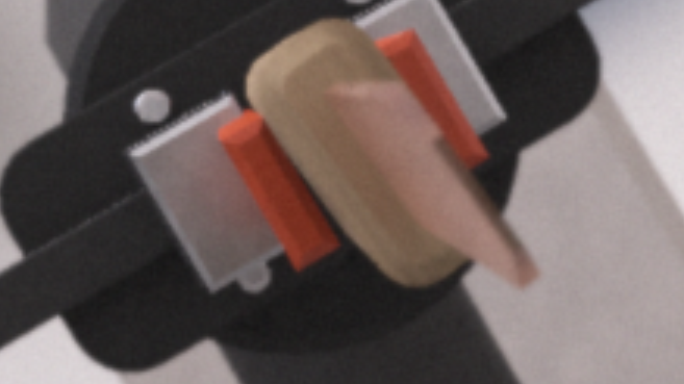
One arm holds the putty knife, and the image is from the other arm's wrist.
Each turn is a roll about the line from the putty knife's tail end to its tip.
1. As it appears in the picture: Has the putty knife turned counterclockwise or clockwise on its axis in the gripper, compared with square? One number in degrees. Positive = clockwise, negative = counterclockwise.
-6
